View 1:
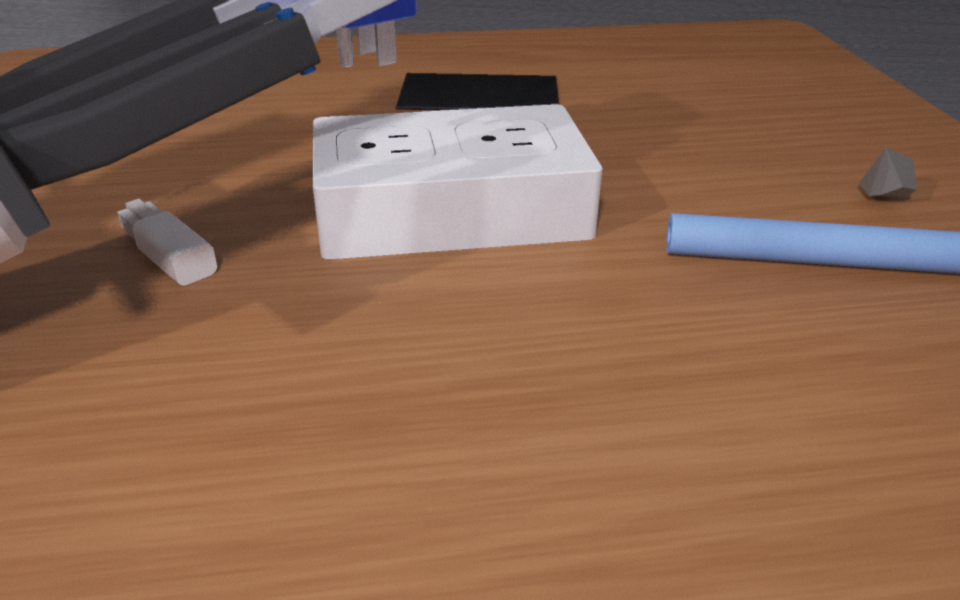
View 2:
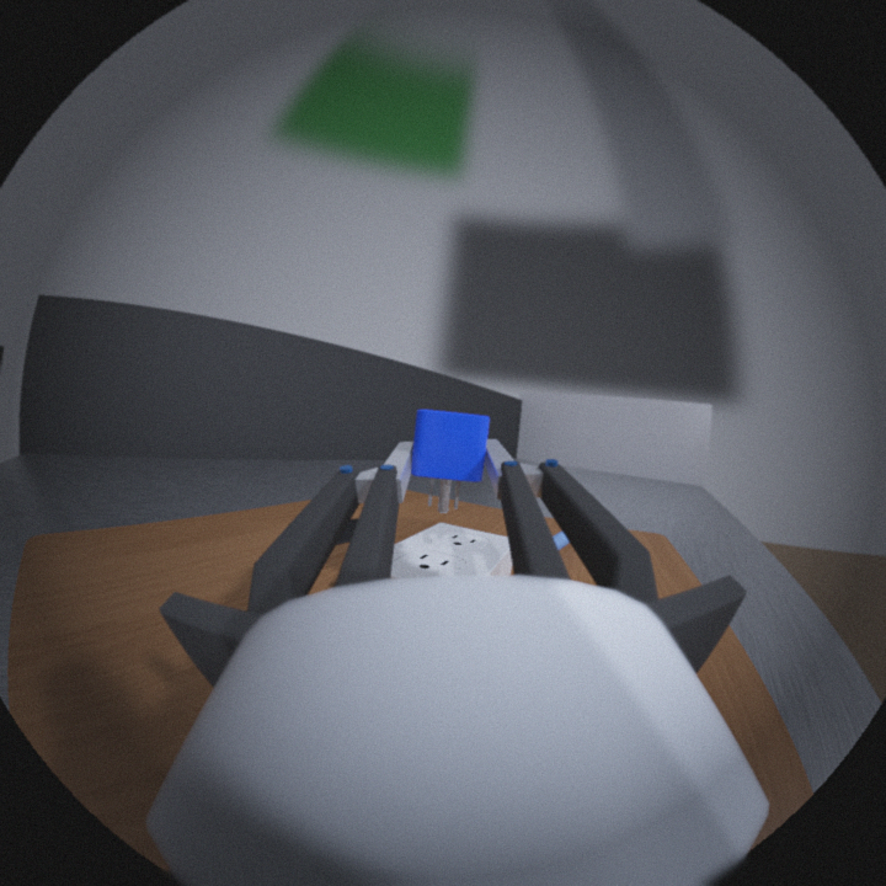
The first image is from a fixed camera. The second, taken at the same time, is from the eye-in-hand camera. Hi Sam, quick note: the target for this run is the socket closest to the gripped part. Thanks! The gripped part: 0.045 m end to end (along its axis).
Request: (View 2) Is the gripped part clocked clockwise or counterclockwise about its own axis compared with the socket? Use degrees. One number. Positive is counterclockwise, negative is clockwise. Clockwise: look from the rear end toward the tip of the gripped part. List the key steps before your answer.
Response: Across its tip, its midline runs from (427, 507) to (457, 510)
Matched to the socket, that would run from (429, 505) to (456, 511)
So it's rolled about 26° counterclockwise
So: 26

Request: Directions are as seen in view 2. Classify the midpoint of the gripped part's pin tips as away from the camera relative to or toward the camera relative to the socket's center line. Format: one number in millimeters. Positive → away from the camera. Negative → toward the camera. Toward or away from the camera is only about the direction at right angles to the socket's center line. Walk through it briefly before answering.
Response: View 2: tip at (442, 508), socket at (429, 562)
View 1: tip at (363, 61), socket at (385, 144)
Let g be the gap along the axis, d the offset away from view 2's camera, and s the offset to the right in view 2
s ≈ 3.5 mm
In view 2 it looks 26.0 mm out along the axis: 0.91 g + 0.41 d = 26.0
In view 1 it looks -5.4 mm across the axis (right is positive): 0.89 d + 0.45 s = -5.4
Solving: g = 32.1 mm, d = -7.8 mm
So: -7.8

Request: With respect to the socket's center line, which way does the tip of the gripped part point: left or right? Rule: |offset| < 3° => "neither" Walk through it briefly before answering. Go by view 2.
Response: Tip at (442, 508)
30 mm back along its center line: (449, 445)
If it were straight, that would be at (449, 445)
The difference has a component of 0.0 px right
At about 2.17 px/mm, that's 0.0 / 2.17 = 0.0 mm
Its rear end leans asin(0.0 / 30) = 0° that way
So: neither

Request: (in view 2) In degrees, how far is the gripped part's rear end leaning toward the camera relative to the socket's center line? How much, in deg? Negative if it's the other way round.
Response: 0
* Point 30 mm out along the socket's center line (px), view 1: (379, 60)
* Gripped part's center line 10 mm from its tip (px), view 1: (360, 30)
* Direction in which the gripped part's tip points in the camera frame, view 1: [0.00, 0.82, 0.57]
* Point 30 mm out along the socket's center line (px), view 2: (435, 508)
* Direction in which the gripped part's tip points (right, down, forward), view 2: [-0.10, 0.99, 0.04]
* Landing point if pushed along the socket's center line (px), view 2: (436, 569)
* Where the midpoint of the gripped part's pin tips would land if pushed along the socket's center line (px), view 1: (369, 153)
